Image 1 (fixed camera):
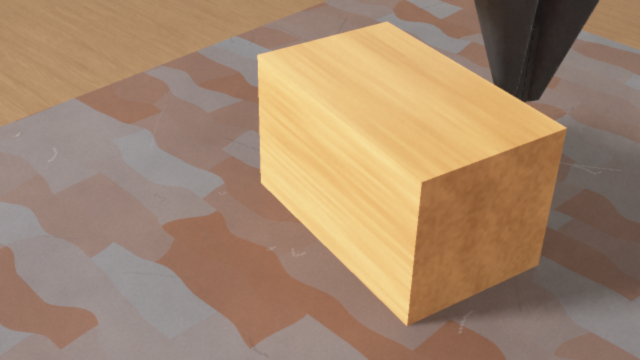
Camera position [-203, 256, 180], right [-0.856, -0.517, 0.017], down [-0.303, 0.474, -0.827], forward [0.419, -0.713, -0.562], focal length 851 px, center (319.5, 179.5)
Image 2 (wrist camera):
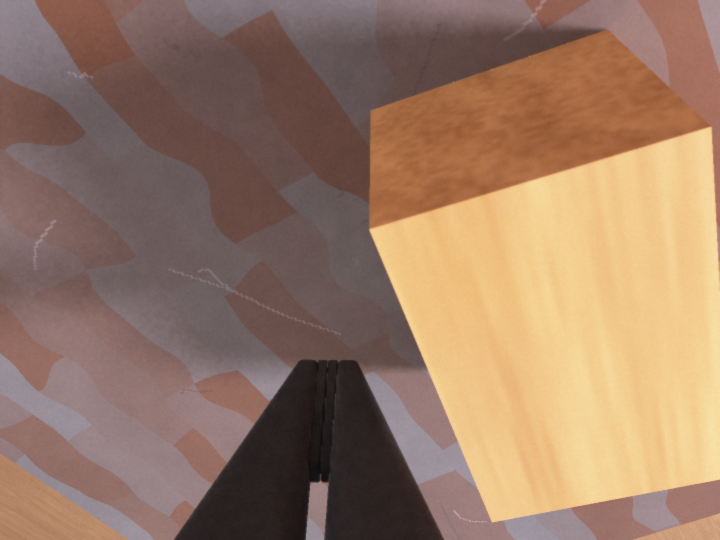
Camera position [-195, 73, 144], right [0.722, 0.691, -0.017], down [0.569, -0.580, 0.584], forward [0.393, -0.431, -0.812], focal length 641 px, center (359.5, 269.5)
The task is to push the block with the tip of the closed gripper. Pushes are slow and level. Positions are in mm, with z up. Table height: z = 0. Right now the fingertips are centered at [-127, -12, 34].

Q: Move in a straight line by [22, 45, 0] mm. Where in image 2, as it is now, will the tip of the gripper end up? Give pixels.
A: [540, 315]

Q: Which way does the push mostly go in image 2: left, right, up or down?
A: right

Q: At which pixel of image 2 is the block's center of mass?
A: [546, 290]

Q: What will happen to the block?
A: It slides along with almost no turn.

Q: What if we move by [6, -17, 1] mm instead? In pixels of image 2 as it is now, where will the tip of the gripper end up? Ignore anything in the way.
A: [300, 417]

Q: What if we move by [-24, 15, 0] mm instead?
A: [292, 277]
